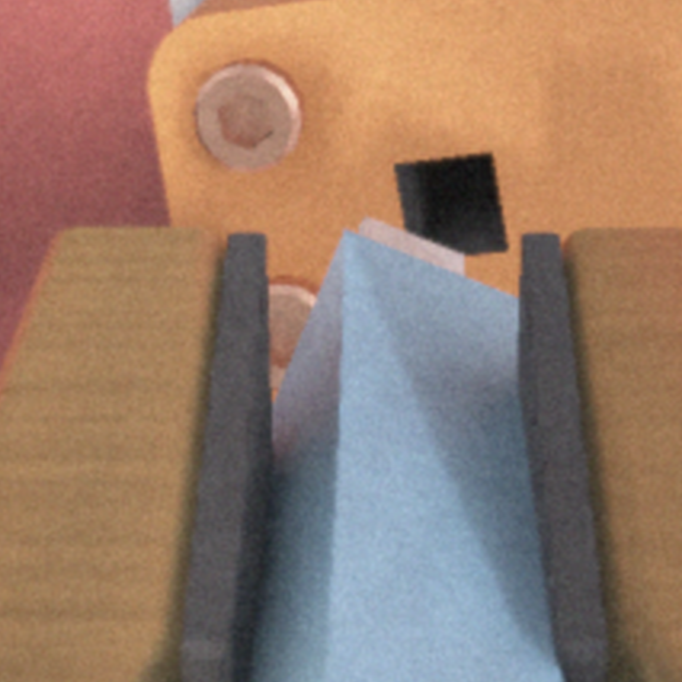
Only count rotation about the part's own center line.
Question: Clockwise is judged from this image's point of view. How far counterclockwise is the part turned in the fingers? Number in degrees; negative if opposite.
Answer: -22
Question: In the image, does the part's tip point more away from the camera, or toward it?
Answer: Away
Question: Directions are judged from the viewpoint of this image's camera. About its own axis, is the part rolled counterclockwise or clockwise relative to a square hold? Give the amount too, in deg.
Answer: Clockwise, 22 degrees
